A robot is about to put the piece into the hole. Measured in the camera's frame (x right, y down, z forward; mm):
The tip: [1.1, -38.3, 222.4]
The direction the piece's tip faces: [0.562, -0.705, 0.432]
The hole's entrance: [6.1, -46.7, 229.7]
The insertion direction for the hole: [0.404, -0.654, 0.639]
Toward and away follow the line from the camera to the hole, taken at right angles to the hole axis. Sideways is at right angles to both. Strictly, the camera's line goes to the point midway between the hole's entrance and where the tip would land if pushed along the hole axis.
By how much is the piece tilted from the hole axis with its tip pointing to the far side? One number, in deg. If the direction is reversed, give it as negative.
-14.6

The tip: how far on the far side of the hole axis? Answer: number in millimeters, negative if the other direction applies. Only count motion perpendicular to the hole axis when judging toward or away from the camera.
0.5

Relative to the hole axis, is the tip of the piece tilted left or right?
Right
